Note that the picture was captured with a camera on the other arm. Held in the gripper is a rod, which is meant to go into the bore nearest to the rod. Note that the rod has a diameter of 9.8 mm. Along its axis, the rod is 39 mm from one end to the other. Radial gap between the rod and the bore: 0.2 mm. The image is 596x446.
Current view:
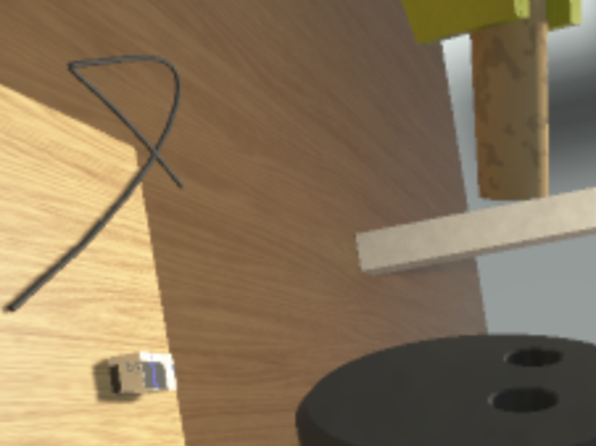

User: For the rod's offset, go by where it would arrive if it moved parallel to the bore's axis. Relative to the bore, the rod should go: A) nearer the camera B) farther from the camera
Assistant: A
